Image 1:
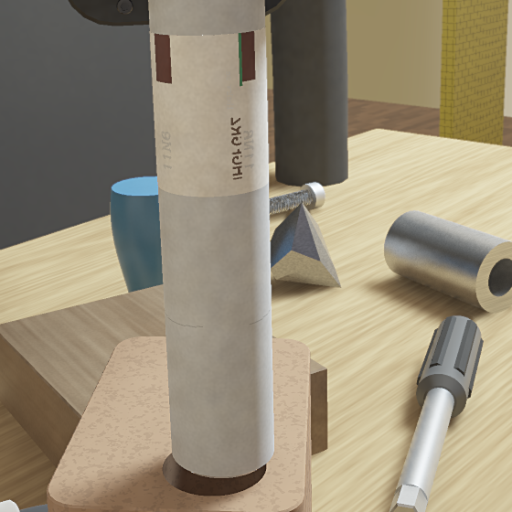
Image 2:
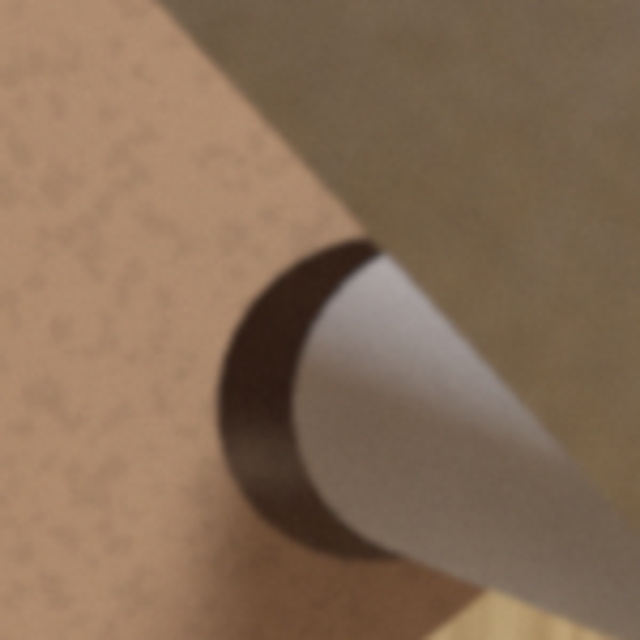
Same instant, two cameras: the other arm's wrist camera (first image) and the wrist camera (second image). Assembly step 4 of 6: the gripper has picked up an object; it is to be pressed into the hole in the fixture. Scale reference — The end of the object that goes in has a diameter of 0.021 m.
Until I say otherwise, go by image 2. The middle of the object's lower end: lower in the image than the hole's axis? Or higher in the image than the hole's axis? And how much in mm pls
higher, 1.7 mm

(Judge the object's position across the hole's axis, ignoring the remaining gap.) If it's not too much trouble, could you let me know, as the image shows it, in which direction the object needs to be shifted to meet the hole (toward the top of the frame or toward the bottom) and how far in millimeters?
Toward the bottom of the frame, 1.7 mm
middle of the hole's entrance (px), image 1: (214, 466)
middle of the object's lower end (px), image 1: (223, 452)
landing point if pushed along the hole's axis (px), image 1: (223, 465)
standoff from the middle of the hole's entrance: 3.0 mm

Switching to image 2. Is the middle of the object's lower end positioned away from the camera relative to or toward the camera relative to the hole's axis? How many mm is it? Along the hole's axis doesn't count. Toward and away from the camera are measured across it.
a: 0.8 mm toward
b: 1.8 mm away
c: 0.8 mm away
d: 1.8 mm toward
c

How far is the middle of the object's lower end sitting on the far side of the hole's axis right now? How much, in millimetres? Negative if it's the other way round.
+0.8

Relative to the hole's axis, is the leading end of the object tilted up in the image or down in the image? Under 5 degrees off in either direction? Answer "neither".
neither
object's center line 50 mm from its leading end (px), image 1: (214, 220)
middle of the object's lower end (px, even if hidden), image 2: (447, 396)
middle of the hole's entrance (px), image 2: (389, 402)
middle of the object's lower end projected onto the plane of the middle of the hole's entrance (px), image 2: (410, 381)

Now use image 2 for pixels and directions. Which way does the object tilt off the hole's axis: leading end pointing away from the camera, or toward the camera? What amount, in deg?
0 degrees
